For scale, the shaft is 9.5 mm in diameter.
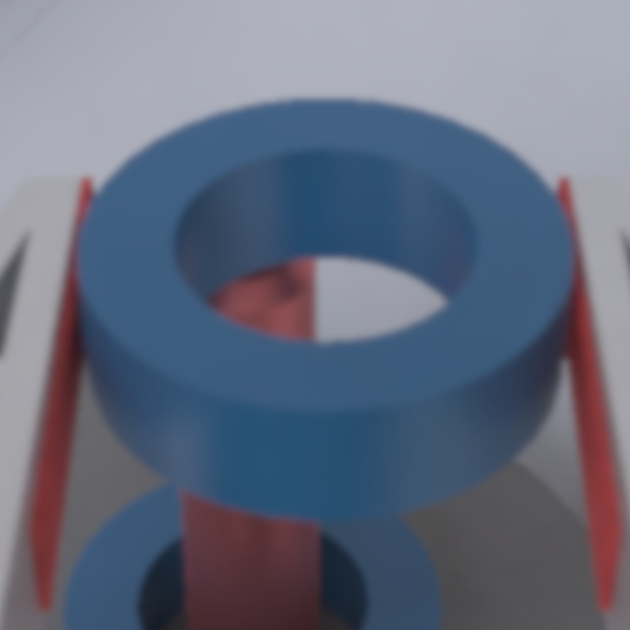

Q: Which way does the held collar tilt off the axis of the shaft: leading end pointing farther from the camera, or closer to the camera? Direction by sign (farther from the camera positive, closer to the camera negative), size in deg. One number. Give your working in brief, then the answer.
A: If it were straight, the held collar would be seen about 48° from end-on
It's seen about 48° from end-on
Its rear end leans 48 - 48 = 0°
Answer: 0
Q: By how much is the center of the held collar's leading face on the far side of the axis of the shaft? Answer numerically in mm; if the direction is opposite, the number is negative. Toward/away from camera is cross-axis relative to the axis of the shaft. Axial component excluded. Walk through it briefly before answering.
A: Leading end at (325, 350), shaft at (241, 247)
Gap along the axis ≈ 1.7 mm
Pushed straight on, it lands at (325, 372)
Its miss has a component of 126.4 px closer to the camera
Scale that way ≈ 10.83 px/mm
Offset = 126.4 / 10.83 = 11.7 mm
Answer: -11.7
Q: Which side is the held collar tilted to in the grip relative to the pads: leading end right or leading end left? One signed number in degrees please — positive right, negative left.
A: 0
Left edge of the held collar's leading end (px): (87, 355)
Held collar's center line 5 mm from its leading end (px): (325, 284)
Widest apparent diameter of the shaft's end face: 108 px
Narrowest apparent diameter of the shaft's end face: 68 px
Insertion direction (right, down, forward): [0.00, 0.78, 0.63]
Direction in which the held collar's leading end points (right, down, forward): [0.00, 0.78, 0.63]
